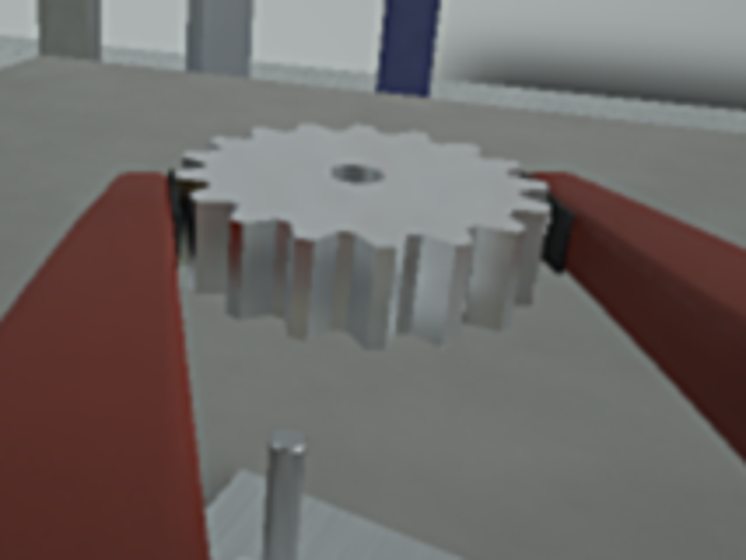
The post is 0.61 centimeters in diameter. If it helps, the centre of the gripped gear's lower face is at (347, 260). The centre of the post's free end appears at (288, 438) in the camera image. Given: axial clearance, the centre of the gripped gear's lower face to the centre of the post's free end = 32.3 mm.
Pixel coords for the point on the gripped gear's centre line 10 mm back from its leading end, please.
(353, 196)
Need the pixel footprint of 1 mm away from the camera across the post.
3.7
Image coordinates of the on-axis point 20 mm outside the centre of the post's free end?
(296, 329)
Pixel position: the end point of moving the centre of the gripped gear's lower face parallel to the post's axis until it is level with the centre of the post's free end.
(330, 445)
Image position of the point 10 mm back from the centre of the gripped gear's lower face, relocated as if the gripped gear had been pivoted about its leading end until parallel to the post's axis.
(353, 196)
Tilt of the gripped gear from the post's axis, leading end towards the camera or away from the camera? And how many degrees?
0 degrees
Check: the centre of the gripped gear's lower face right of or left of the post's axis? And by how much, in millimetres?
7 mm right
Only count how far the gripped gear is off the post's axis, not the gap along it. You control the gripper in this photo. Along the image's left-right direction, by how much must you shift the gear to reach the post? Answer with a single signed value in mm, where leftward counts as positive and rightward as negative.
+7 mm
